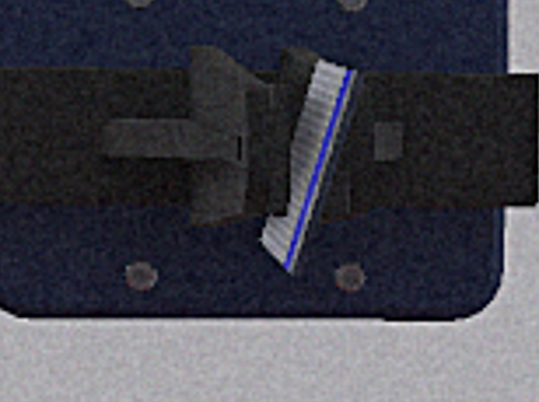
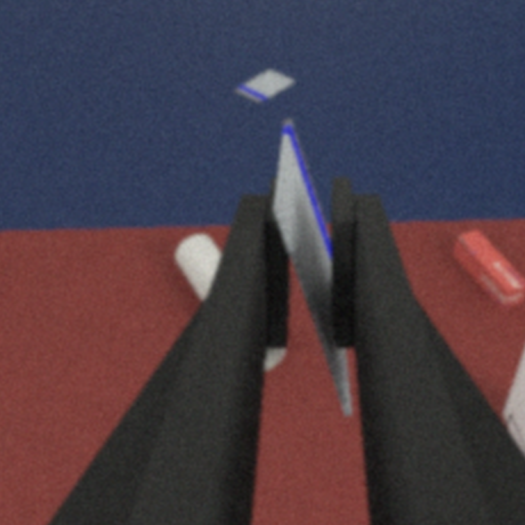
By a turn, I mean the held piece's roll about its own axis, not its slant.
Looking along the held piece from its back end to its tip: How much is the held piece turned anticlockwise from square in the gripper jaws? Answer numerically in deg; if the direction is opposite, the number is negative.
17.5
